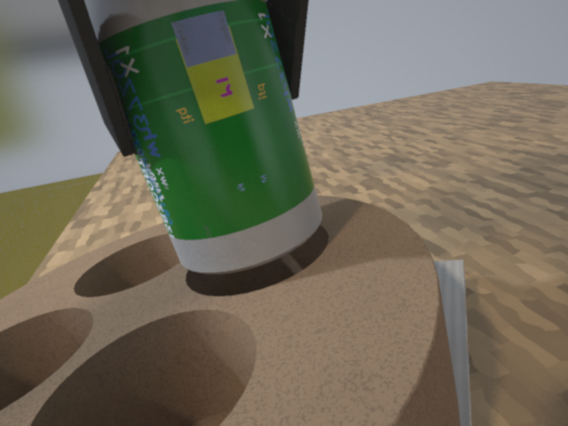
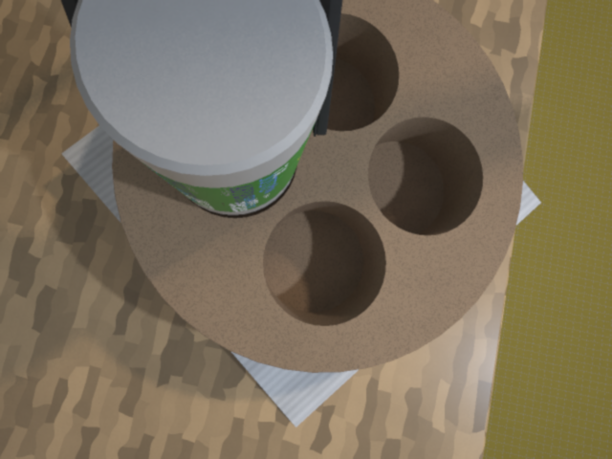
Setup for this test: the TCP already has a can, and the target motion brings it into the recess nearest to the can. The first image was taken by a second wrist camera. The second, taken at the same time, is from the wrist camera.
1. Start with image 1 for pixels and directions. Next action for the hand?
It's lined up and straight, so push it straight in.
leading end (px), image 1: (252, 236)
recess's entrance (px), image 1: (256, 252)
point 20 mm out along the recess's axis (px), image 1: (242, 209)
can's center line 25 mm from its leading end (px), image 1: (233, 180)
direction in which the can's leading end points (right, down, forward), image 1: [0.27, 0.90, 0.34]
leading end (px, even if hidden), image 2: (233, 151)
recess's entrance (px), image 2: (235, 155)
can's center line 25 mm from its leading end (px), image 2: (229, 136)
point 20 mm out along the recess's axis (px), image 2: (232, 145)
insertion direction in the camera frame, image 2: [-0.11, 0.05, 0.99]
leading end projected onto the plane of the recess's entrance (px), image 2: (234, 155)
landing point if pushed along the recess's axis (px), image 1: (257, 252)
